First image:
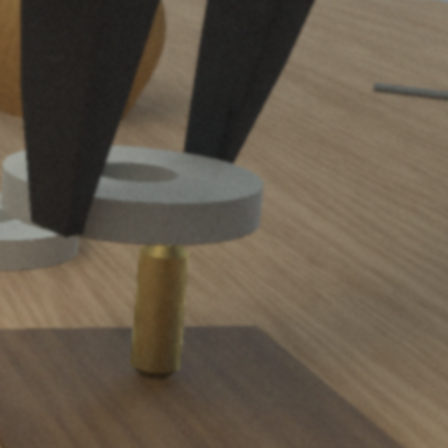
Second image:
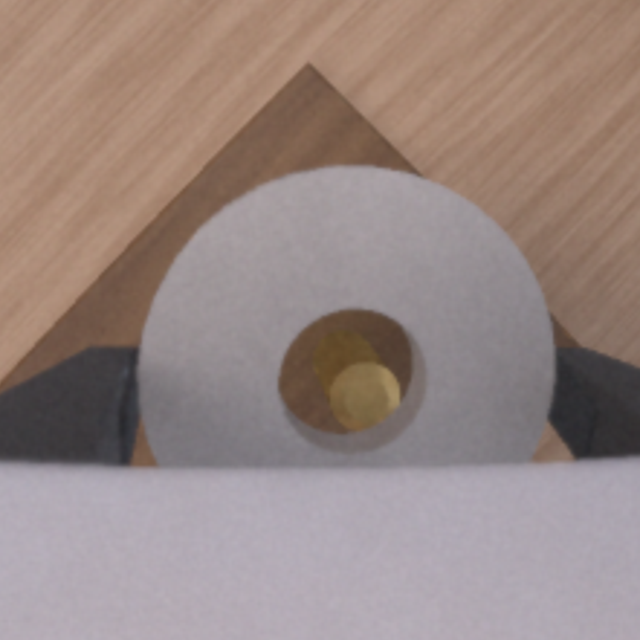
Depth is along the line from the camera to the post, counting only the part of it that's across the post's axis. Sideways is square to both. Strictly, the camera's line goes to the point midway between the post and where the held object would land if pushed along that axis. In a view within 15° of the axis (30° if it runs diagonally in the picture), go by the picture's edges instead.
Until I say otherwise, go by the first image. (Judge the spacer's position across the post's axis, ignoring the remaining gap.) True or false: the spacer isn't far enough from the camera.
True
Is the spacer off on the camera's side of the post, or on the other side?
the camera's side
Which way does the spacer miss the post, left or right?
left
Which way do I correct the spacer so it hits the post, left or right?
right
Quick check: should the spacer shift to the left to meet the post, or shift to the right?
It should shift to the right.
